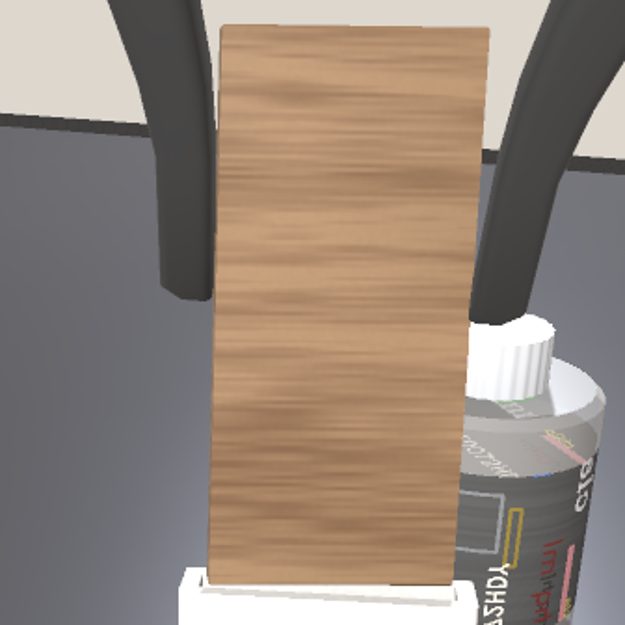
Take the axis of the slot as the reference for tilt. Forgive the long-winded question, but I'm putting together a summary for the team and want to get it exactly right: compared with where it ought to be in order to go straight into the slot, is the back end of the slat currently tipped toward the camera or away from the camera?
Away
